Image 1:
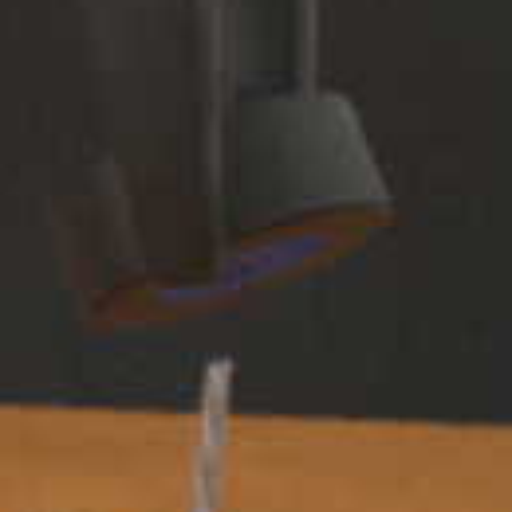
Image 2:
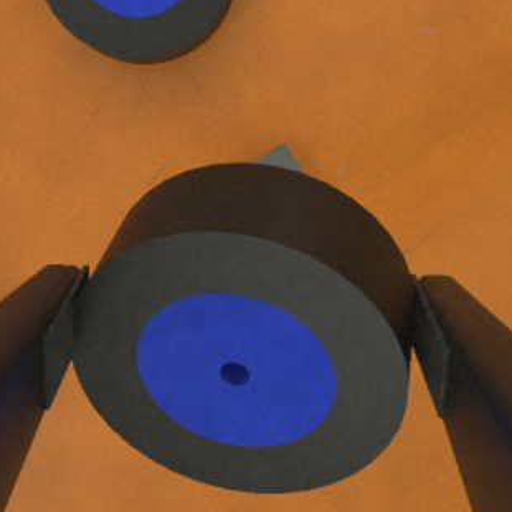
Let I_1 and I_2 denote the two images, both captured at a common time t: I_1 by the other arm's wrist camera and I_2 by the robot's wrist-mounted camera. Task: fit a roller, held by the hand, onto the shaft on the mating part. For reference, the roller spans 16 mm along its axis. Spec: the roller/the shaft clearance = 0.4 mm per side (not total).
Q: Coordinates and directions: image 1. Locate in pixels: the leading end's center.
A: x=240, y=272
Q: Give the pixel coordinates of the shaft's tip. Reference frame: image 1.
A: x=219, y=360
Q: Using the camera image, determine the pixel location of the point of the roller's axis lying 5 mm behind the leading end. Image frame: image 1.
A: x=227, y=239
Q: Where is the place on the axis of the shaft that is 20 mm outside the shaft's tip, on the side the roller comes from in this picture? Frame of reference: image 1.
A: x=236, y=218
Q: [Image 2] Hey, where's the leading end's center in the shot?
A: x=260, y=291
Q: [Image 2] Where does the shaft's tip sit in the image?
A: x=268, y=286
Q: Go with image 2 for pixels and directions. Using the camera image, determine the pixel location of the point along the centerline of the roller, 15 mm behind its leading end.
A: x=237, y=365
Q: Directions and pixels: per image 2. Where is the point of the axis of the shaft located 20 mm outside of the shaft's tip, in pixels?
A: x=270, y=308
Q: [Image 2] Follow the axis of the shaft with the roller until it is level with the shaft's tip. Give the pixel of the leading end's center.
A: x=260, y=279
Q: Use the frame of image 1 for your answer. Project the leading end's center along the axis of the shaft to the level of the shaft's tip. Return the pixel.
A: x=229, y=360
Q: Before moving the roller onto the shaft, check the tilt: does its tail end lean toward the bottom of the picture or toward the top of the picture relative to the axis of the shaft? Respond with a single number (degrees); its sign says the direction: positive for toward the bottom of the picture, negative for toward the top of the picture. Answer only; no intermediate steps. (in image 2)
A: +30.2
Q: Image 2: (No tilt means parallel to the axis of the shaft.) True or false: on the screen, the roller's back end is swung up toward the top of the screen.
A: False
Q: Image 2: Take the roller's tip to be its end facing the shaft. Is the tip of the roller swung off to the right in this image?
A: Yes.
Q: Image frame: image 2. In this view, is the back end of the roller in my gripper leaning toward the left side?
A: Yes
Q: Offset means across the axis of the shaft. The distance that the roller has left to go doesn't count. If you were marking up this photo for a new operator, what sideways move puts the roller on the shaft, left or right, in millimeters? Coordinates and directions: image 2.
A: Right, 1.3 mm
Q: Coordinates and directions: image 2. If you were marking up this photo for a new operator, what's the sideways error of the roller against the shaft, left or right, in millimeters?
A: Left, 1.3 mm
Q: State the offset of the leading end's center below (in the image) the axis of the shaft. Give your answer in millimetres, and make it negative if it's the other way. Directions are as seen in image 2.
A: -1.1
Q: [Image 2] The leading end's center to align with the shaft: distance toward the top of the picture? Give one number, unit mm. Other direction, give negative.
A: -1.1
